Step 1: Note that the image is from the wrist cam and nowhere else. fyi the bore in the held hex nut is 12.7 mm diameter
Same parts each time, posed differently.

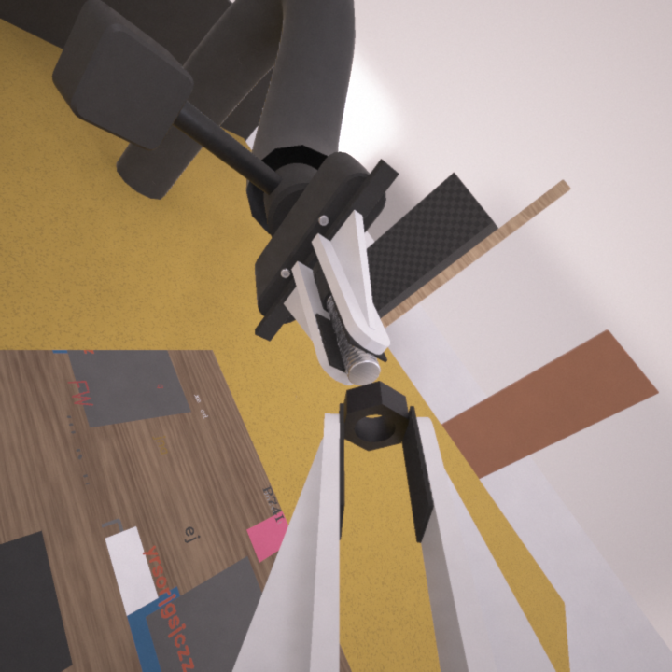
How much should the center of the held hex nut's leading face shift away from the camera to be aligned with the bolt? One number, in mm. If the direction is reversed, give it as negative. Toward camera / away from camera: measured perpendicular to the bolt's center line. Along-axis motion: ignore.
-3
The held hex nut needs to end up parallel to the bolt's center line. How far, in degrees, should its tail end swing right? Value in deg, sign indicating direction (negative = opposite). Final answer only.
10.1
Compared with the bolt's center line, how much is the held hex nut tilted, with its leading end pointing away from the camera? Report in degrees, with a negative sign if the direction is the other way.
3.6
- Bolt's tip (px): (364, 374)
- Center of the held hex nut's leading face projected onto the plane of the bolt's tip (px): (364, 380)

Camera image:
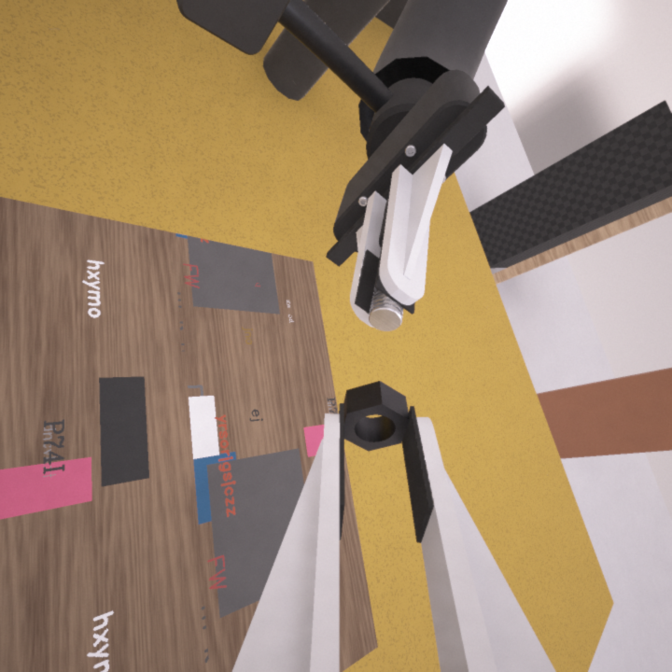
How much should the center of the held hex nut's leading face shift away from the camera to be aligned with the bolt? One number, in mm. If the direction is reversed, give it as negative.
-13
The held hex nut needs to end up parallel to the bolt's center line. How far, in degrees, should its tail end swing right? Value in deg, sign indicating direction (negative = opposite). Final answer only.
-10.0
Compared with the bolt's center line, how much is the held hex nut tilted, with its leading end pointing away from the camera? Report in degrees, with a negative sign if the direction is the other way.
11.7
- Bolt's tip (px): (384, 320)
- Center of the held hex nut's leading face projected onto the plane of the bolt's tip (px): (382, 344)

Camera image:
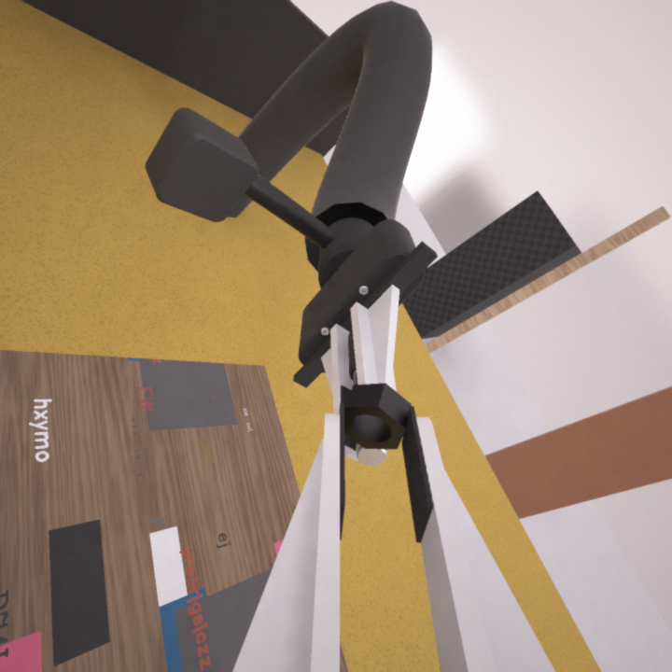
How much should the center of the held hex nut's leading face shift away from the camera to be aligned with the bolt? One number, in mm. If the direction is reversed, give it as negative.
32
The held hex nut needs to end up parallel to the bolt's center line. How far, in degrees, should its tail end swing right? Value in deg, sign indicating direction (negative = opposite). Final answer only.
17.6
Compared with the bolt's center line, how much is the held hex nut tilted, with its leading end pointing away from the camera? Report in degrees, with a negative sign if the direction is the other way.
-0.4
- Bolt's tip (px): (371, 456)
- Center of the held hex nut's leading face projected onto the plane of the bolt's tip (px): (378, 397)

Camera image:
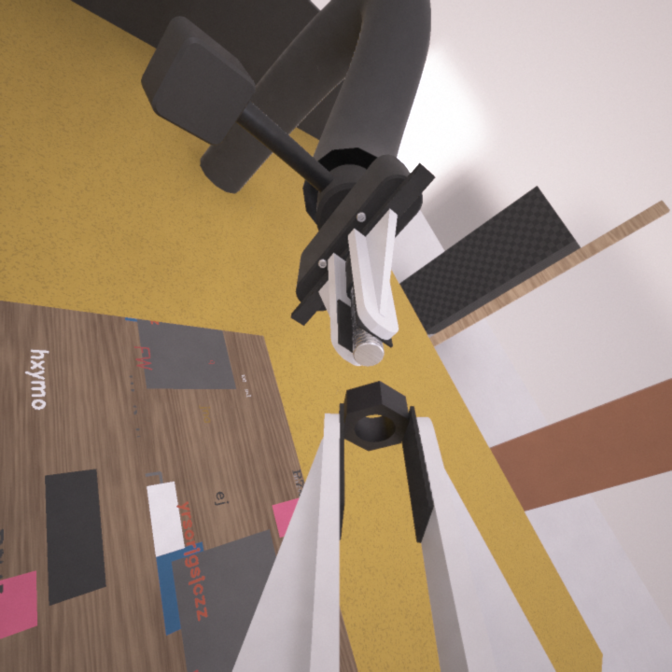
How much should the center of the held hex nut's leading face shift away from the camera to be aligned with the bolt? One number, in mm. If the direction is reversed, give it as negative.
0
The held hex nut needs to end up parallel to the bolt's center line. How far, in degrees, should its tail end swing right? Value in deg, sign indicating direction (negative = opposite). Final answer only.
0.0
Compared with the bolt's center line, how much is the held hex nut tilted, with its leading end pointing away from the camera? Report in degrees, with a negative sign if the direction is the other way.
0.0
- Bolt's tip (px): (368, 355)
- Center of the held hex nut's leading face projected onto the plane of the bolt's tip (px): (368, 355)

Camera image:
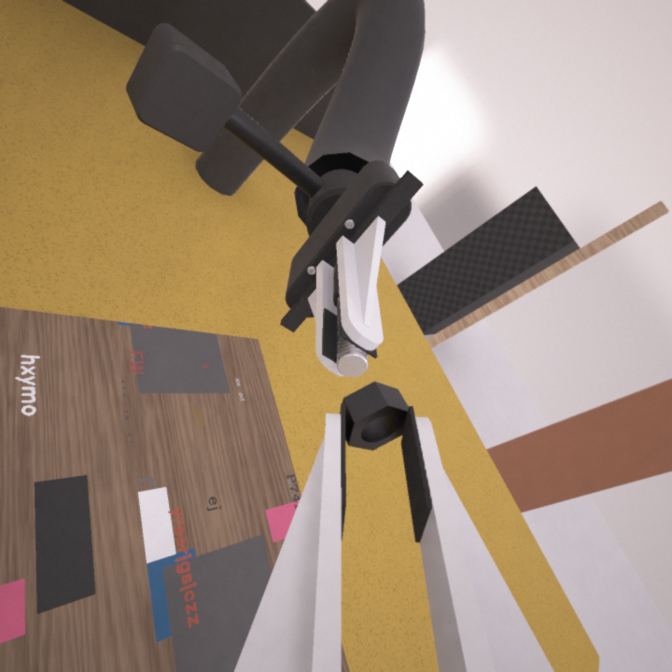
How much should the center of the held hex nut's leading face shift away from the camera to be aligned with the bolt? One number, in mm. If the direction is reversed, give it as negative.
3
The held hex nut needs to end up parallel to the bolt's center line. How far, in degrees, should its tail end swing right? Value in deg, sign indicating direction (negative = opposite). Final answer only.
-18.9
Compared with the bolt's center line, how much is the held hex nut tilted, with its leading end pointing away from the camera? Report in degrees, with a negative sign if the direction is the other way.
-6.1
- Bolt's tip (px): (352, 366)
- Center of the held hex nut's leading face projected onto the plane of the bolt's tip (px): (364, 360)

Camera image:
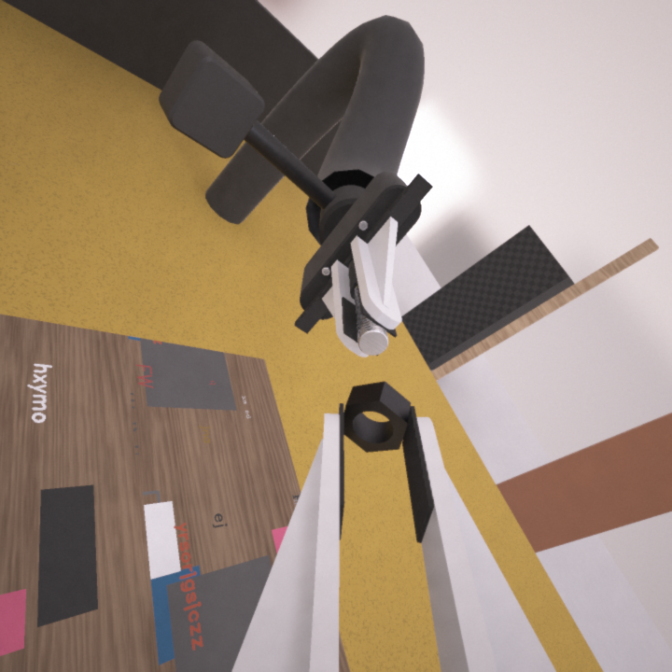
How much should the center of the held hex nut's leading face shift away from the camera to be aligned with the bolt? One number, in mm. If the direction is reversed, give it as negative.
-5
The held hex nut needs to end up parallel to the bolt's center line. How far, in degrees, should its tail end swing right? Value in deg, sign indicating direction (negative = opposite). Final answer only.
14.3
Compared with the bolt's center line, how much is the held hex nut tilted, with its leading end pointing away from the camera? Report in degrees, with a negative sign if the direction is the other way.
3.9
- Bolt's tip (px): (373, 343)
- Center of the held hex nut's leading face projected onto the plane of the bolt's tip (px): (371, 354)

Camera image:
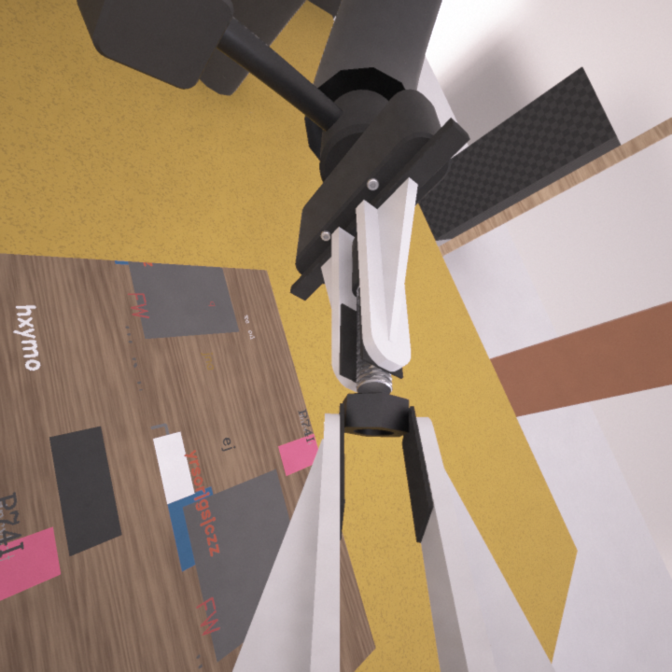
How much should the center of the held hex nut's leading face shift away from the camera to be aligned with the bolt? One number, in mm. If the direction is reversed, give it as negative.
0
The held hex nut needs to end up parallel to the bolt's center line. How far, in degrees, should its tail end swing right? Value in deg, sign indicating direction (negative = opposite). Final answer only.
3.4
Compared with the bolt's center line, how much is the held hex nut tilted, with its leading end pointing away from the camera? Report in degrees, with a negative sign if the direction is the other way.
-17.2
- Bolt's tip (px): (374, 390)
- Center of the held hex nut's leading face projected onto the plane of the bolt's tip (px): (374, 390)

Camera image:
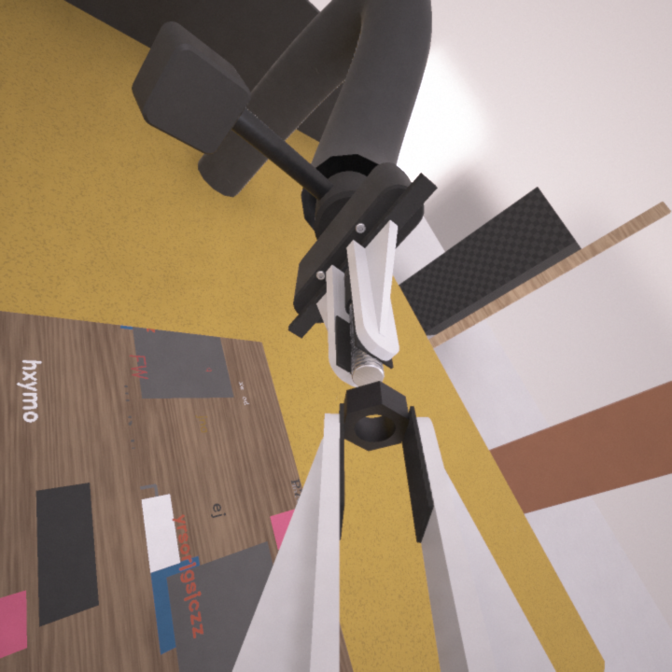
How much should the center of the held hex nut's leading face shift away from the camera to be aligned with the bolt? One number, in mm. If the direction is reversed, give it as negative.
2
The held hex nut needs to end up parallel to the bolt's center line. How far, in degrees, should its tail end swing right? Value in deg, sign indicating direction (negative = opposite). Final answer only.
0.0
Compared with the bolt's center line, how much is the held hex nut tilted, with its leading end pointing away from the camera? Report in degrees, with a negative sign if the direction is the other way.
0.0
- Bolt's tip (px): (367, 377)
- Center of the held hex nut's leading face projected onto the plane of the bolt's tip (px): (370, 373)
